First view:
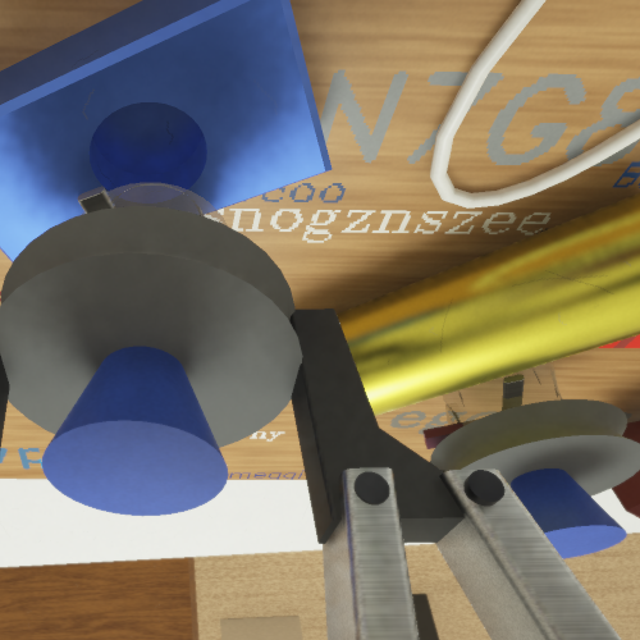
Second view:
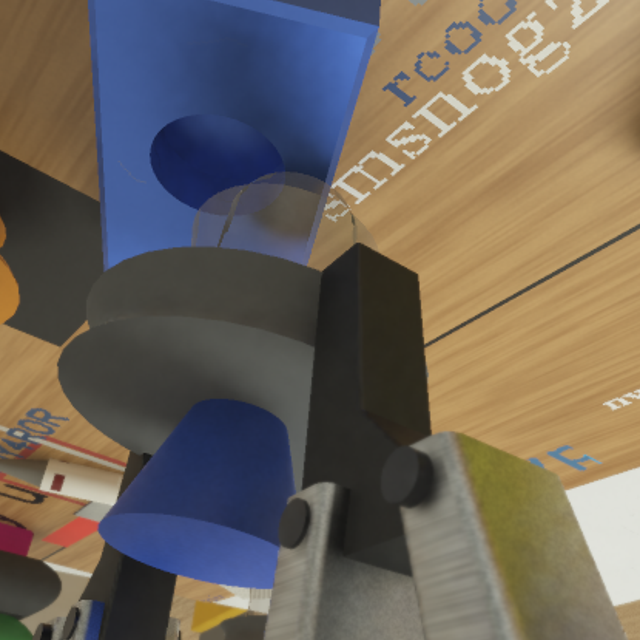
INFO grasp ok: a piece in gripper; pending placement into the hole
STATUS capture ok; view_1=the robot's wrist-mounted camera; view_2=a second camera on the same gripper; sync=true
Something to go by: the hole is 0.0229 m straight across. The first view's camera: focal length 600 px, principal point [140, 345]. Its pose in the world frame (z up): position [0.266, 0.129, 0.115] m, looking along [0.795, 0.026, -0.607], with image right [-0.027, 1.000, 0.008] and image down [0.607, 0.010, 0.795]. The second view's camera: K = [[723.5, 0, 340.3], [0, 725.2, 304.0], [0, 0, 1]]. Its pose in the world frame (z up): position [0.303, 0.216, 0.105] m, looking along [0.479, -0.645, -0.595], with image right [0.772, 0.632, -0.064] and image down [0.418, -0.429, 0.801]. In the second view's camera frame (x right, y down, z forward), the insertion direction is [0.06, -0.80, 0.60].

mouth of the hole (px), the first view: [148, 156]
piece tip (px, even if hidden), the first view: [154, 222]
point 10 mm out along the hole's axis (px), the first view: [148, 189]
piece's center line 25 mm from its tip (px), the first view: [147, 304]
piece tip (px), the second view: [297, 212]
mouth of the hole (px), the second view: [218, 168]
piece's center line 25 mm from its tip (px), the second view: [265, 328]
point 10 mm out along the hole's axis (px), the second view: [207, 211]
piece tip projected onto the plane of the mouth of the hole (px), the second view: [298, 207]
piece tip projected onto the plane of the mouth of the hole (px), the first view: [154, 218]
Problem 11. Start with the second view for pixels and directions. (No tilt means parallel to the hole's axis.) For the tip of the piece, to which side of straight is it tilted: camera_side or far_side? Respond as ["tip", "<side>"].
["tip", "camera_side"]
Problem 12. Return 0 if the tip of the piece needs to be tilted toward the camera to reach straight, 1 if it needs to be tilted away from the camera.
1
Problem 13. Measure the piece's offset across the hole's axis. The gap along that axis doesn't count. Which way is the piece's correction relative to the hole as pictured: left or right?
Left
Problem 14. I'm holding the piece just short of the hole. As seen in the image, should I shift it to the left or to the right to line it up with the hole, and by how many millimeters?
To the left, 14.7 mm
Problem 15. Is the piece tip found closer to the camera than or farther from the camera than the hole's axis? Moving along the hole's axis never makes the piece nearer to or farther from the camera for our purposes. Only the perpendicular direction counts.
farther
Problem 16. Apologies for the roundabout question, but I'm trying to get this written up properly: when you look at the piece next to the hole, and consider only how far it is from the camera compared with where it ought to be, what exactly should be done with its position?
Move it closer to the camera
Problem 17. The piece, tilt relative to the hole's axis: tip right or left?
right
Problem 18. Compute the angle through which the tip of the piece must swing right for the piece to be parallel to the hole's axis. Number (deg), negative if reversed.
-6
